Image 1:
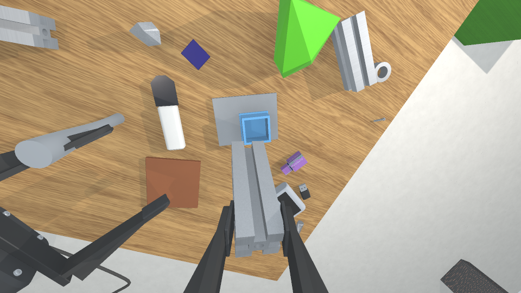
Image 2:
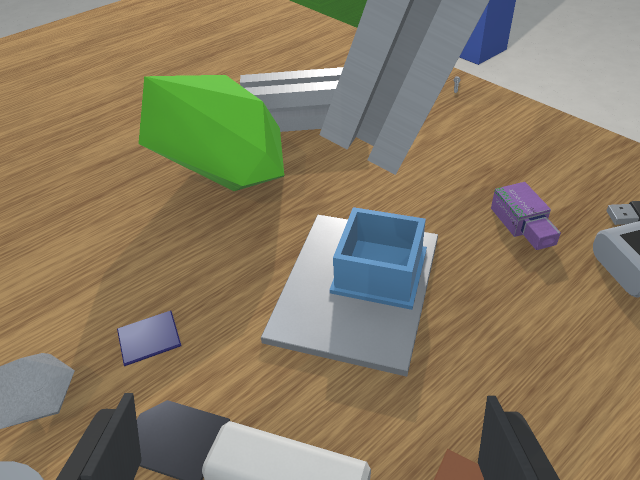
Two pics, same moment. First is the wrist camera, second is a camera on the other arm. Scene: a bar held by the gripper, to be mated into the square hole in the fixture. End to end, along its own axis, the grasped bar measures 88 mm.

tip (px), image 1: (246, 152)
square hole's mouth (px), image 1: (256, 130)
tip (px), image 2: (371, 132)
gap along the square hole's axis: 72 mm
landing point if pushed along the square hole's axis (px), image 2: (369, 267)

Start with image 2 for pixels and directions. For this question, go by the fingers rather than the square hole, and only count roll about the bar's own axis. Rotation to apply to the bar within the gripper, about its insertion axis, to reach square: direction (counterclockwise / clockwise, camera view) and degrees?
counterclockwise, 5°

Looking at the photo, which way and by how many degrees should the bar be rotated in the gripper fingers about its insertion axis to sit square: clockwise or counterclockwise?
counterclockwise, 5°

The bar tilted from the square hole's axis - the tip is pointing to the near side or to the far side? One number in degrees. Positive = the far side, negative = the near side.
6

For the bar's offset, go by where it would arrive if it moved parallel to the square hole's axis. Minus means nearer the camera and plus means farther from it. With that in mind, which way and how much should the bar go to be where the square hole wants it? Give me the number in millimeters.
+20 mm

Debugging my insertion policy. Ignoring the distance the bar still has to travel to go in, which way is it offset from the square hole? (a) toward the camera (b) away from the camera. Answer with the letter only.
a

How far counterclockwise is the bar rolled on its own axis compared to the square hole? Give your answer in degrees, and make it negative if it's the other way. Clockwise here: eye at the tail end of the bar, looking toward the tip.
-6

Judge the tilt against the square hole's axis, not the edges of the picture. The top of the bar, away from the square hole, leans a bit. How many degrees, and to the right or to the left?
19° to the right

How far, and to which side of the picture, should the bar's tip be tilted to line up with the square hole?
19° to the right

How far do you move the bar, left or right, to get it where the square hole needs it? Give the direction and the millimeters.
5 mm right

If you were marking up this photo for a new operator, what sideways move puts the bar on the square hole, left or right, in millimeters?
Right, 5 mm
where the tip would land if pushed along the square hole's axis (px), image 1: (241, 132)
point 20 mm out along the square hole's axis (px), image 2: (381, 205)
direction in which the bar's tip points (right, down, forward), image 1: [-0.14, -0.65, 0.74]
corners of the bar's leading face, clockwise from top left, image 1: (231, 141), (263, 140), (260, 163), (231, 164)
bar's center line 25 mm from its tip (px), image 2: (397, 76)
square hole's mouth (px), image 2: (380, 237)
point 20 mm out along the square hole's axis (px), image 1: (259, 135)
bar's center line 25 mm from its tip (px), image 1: (249, 172)
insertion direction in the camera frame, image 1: [-0.16, -0.35, 0.92]

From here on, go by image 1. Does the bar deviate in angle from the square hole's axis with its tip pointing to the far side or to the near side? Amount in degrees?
19° to the near side
